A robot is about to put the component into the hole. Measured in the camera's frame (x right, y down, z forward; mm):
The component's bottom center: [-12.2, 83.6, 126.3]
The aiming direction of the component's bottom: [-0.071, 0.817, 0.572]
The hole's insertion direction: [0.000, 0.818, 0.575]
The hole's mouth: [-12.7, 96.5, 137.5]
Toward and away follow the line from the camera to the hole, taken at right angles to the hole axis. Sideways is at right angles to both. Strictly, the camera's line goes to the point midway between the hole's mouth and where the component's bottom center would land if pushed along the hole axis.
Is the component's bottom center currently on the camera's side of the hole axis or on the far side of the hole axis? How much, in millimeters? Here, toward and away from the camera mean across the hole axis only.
1.8 mm to the camera's side
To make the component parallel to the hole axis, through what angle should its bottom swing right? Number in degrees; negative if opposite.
4.0
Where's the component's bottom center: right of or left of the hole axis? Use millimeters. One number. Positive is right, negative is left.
0.1
